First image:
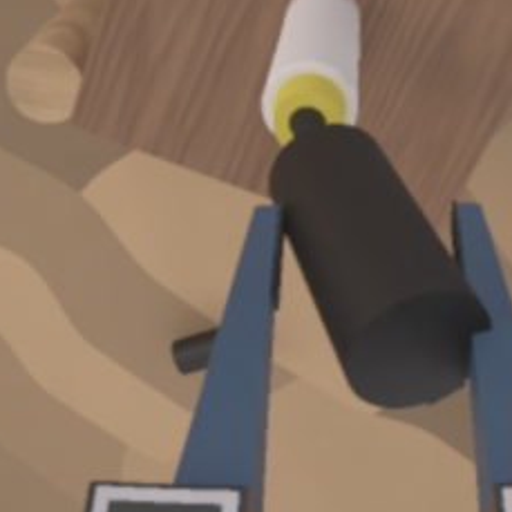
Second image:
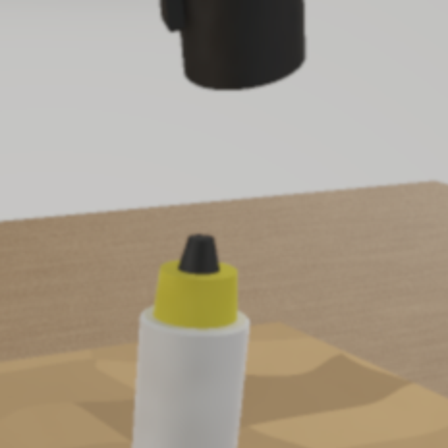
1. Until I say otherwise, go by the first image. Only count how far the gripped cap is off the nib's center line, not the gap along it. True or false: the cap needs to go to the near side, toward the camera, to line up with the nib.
False
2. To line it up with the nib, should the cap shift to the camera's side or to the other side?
the other side
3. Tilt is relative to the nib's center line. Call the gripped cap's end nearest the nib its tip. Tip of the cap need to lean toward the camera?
No
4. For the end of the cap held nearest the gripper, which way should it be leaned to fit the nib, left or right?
left
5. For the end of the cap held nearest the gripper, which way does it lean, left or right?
right
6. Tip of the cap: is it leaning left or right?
Left.
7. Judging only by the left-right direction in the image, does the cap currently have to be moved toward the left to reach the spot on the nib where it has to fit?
Yes
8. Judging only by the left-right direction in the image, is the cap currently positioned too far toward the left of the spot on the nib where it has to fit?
No
